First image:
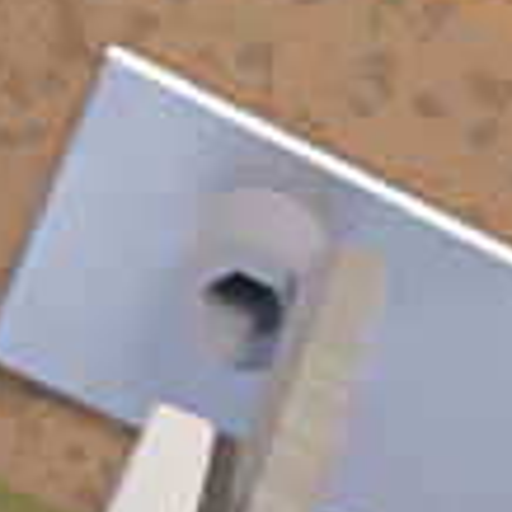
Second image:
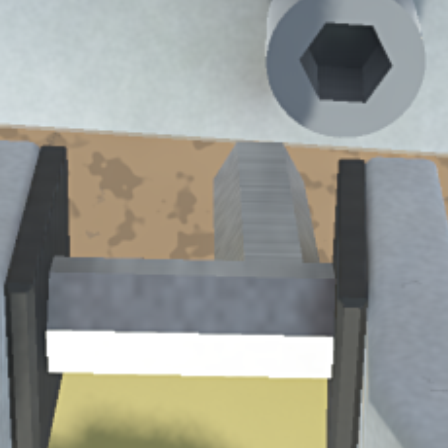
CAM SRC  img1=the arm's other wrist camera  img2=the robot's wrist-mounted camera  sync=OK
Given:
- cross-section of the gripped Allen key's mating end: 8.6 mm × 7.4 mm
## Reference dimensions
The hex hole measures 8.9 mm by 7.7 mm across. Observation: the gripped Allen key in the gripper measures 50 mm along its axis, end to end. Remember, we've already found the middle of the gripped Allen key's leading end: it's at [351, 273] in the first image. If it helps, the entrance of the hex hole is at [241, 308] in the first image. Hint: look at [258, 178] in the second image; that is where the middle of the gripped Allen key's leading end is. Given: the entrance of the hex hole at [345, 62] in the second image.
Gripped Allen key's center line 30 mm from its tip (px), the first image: [278, 486]
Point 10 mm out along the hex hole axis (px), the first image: [223, 362]
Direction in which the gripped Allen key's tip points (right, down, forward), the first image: [0.20, -0.72, 0.67]
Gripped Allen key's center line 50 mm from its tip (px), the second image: [274, 335]
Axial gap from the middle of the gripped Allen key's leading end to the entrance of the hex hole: 3.0 mm
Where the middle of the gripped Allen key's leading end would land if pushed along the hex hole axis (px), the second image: [258, 167]
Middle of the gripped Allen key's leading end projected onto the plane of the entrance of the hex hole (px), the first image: [355, 257]
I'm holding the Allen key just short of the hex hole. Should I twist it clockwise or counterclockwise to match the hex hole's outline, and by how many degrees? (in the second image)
Clockwise, 2 degrees.
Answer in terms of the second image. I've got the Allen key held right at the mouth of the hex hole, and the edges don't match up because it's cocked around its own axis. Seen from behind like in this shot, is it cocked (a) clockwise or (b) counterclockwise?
b
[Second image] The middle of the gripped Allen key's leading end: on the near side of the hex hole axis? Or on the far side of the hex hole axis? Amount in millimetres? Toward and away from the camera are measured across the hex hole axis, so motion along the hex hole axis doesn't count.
Far side, 10.2 mm
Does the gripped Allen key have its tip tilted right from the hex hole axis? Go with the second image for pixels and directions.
No
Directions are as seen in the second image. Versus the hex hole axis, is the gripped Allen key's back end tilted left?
No
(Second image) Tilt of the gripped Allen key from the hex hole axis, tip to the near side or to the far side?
Far side
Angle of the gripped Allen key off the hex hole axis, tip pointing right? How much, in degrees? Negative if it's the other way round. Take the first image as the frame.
+3
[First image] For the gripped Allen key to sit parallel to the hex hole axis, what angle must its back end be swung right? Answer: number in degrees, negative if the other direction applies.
+3
